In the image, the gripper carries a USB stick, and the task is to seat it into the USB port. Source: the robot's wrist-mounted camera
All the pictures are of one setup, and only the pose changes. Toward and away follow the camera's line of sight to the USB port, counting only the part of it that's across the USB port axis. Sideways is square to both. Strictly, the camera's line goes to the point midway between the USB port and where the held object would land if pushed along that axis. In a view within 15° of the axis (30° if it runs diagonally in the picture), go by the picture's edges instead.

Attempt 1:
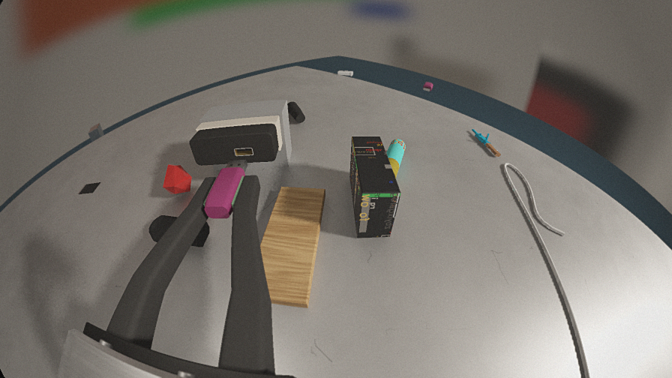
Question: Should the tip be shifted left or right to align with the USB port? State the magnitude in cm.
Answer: 0.00 cm
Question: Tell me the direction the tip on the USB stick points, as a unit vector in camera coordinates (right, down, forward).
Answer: [-0.06, -0.64, 0.77]
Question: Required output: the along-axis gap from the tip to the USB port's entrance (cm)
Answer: 1.30 cm

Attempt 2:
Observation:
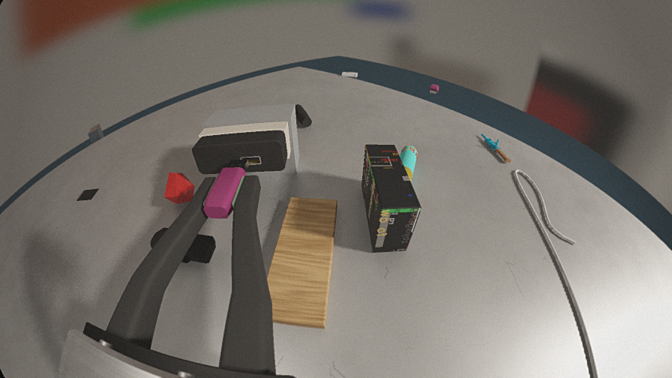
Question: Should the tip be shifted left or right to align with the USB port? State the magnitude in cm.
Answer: Right, 0.59 cm
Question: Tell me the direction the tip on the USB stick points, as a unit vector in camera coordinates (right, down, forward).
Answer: [-0.02, -0.64, 0.77]
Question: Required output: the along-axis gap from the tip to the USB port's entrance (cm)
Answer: 0.20 cm

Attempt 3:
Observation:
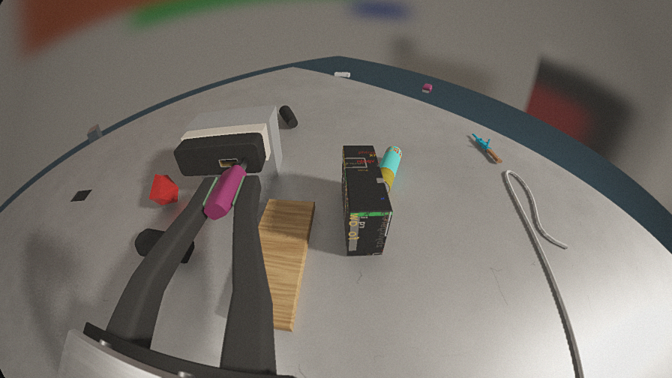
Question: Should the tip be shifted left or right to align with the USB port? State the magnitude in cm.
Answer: Left, 0.72 cm
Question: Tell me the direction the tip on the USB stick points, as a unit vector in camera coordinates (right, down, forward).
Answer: [0.00, -0.64, 0.77]
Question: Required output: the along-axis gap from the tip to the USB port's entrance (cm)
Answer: 0.05 cm
